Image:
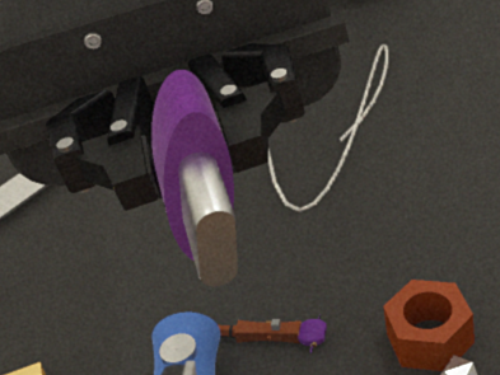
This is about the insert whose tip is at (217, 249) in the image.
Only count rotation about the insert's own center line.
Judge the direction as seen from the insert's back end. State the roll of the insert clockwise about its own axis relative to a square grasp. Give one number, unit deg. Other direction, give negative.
-12
